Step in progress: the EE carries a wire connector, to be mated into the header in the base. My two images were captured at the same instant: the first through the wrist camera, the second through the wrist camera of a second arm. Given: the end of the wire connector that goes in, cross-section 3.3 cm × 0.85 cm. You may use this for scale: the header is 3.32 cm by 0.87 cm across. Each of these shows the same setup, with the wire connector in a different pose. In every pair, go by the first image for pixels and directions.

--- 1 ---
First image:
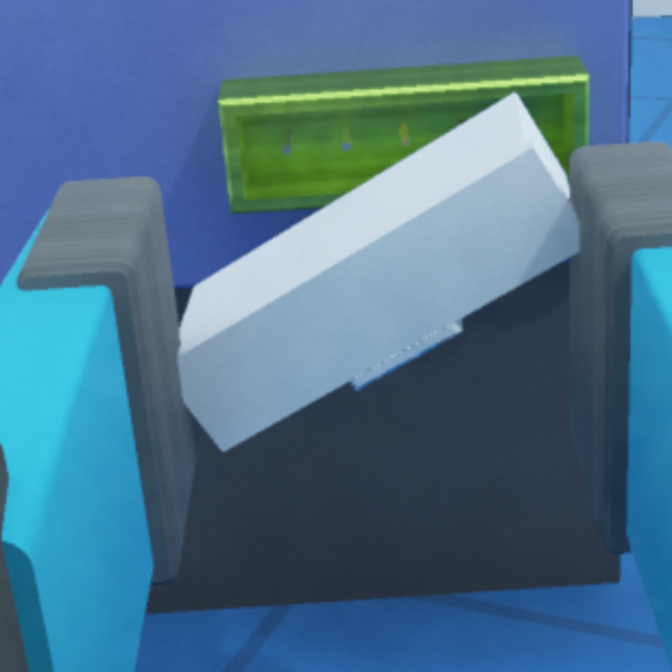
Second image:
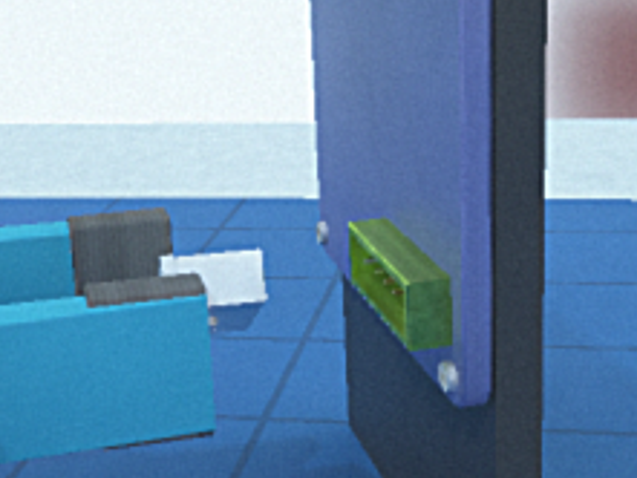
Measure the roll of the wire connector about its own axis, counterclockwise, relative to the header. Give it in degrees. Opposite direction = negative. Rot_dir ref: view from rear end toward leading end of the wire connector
29

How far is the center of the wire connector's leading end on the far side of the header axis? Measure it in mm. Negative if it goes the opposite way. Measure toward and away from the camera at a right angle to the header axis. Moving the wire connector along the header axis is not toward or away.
0.1
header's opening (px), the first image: [406, 147]

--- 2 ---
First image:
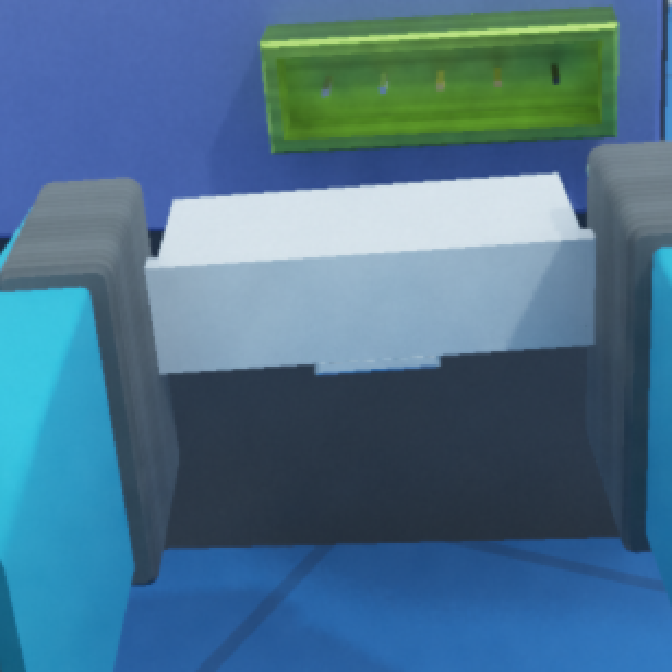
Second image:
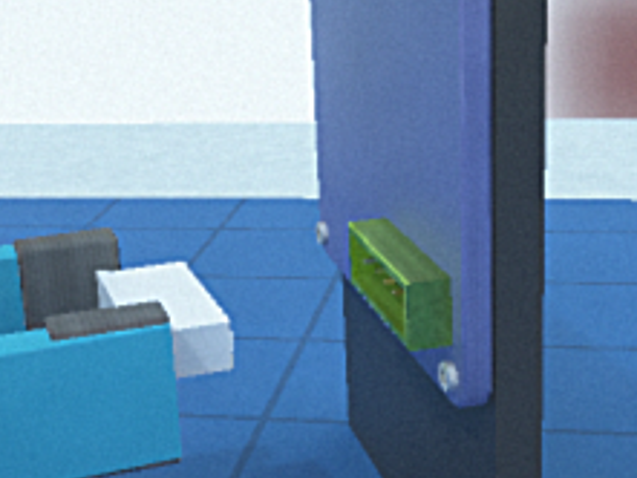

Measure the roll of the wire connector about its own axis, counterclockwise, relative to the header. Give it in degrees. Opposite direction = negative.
0

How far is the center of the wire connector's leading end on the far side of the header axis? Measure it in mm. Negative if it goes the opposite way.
4.5
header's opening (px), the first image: [439, 91]

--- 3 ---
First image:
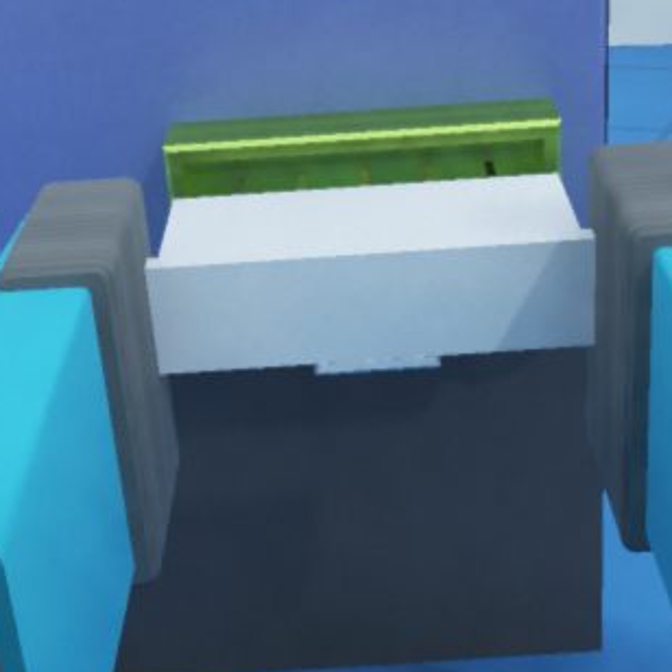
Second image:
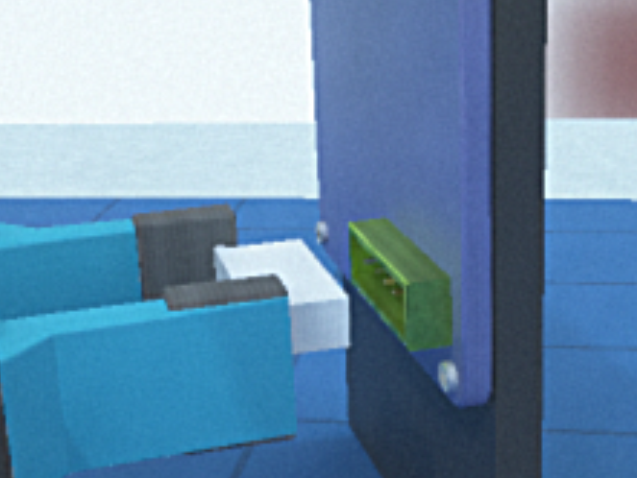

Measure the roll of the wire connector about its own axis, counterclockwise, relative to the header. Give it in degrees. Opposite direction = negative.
0

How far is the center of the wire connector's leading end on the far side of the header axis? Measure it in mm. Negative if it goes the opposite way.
0.0
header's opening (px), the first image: [366, 196]
